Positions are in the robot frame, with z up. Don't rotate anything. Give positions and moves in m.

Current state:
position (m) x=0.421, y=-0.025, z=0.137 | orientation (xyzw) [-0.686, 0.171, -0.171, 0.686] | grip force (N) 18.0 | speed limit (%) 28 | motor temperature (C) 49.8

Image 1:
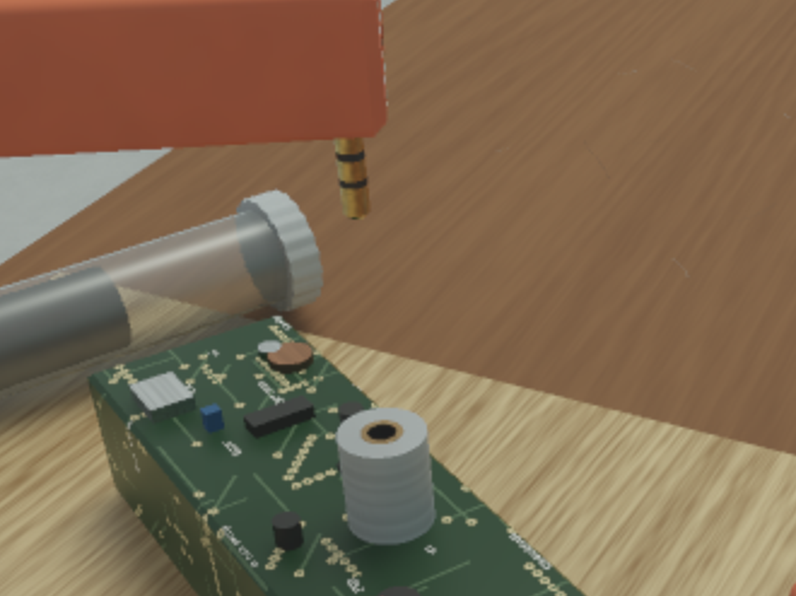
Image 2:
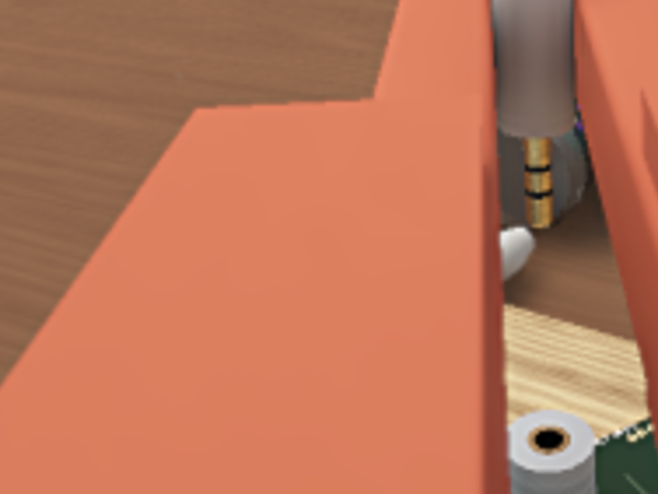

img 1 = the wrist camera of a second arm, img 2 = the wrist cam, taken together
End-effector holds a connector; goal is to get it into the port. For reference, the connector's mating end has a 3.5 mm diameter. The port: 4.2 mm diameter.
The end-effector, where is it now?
x=0.421, y=-0.025, z=0.137
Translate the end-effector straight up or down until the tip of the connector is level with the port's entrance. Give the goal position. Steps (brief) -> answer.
Now at x=0.421, y=-0.025, z=0.137
Move by x=0.000, y=0.000, z=-0.033
x: 0.421 + 0.000 = 0.421
y: -0.025 + 0.000 = -0.025
z: 0.137 - 0.033 = 0.104
Answer: x=0.421, y=-0.025, z=0.104
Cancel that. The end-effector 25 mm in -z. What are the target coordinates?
x=0.421, y=-0.025, z=0.112
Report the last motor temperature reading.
49.8 C
